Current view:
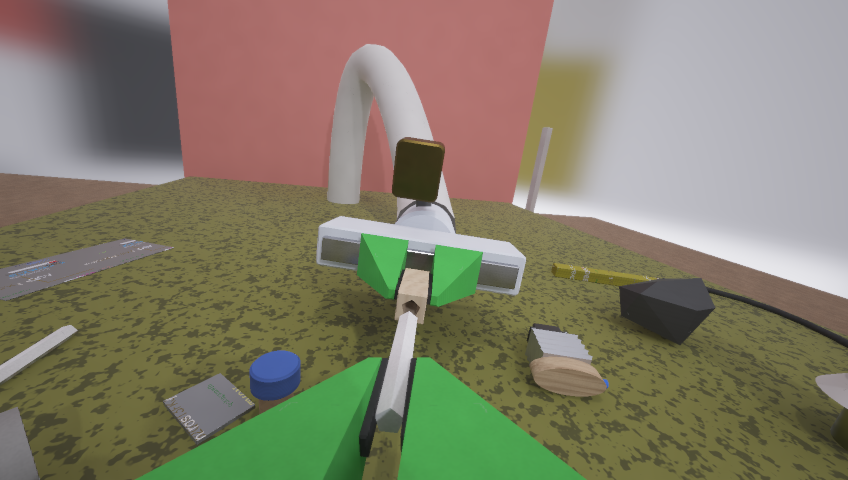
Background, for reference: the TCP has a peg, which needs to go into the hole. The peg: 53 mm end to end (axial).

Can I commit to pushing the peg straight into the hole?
No. Roll the peg 3° clockwise, as seen from its tail end. Then push it straight in.
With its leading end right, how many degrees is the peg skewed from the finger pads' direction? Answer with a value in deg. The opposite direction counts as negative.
0
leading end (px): (408, 319)
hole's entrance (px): (410, 308)
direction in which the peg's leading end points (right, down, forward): [0.04, -0.21, 0.98]
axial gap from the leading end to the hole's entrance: 10.2 mm
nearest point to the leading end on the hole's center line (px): (408, 319)
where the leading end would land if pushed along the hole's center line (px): (410, 308)
